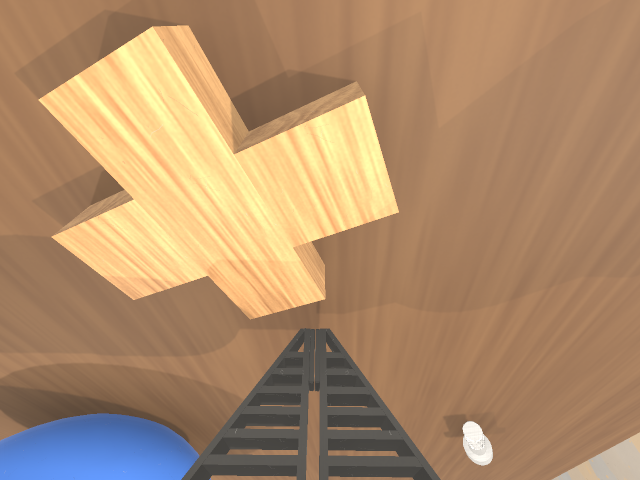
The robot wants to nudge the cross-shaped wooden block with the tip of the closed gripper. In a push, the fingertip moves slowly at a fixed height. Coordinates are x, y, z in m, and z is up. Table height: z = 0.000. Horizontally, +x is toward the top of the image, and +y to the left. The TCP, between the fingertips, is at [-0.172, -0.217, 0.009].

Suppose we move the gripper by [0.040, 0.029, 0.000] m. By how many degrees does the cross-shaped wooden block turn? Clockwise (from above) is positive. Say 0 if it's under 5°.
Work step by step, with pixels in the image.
The push goes from [315, 333] to [222, 260].
In the image, it goes mostly left.
The center of mass is at [226, 208].
The push's line passes below the center of mass.
Pushing left, below the center of mass, turns it clockwise.
Answer: 24
